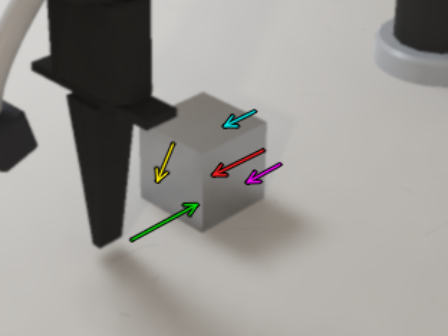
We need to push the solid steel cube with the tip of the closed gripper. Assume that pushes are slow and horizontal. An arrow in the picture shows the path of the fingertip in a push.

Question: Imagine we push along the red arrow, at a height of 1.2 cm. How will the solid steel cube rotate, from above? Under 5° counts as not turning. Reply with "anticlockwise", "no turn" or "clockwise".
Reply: no turn
